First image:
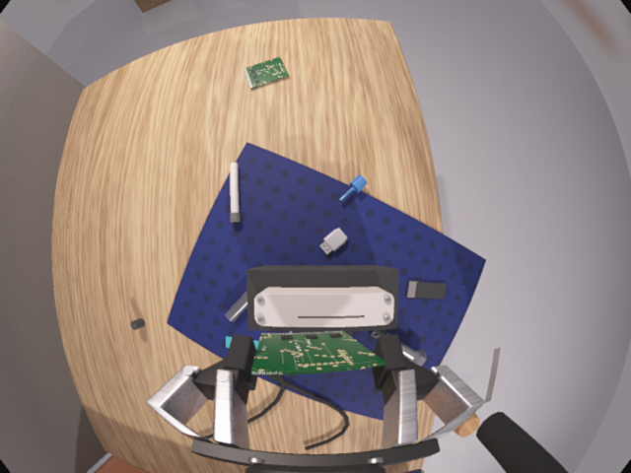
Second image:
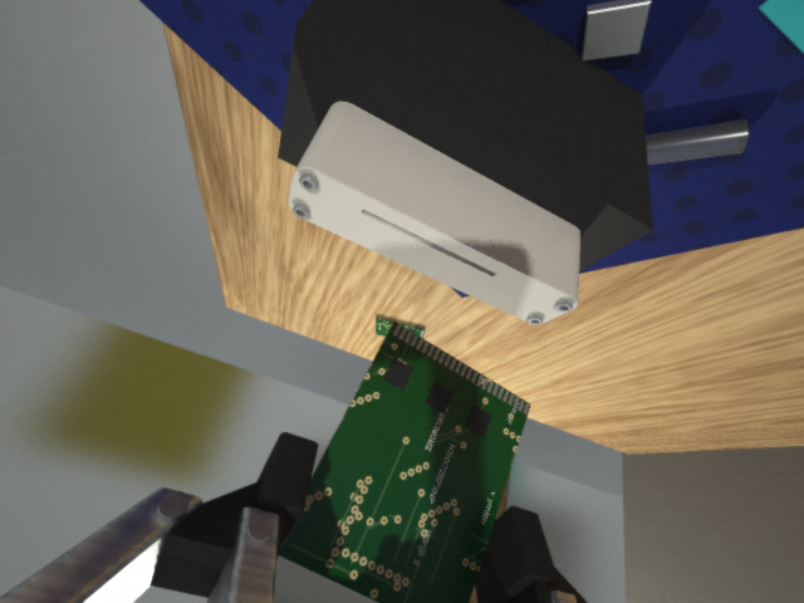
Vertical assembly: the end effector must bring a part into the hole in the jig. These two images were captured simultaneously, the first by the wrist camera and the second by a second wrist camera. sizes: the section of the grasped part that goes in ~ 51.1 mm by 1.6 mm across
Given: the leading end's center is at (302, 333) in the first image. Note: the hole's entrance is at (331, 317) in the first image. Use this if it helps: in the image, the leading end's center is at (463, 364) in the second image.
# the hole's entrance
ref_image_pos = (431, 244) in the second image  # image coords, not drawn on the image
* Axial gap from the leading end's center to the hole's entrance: 36.6 mm
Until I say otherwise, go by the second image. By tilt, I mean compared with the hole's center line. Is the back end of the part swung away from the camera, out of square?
Yes
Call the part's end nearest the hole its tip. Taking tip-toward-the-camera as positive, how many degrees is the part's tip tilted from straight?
2 degrees
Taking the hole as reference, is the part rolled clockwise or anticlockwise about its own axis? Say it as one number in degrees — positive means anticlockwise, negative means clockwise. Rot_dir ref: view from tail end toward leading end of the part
0
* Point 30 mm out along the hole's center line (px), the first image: (334, 329)
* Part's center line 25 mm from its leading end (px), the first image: (308, 344)
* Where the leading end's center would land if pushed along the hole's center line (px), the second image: (481, 268)
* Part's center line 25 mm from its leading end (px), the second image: (431, 442)
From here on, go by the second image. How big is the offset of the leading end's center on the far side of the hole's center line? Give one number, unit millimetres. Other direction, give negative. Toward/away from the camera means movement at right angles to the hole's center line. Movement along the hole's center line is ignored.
7.1
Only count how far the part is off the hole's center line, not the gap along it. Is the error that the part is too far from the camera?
Yes
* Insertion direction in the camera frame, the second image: [0.25, -0.85, 0.47]
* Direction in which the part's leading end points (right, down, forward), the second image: [0.43, -0.81, 0.41]
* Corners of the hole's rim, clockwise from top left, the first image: (298, 316), (364, 315), (364, 317), (298, 318)
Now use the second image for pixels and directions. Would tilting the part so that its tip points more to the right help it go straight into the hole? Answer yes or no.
no
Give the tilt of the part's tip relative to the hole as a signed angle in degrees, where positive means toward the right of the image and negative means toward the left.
+11°
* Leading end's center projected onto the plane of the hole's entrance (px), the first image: (305, 318)
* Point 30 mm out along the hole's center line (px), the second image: (410, 321)
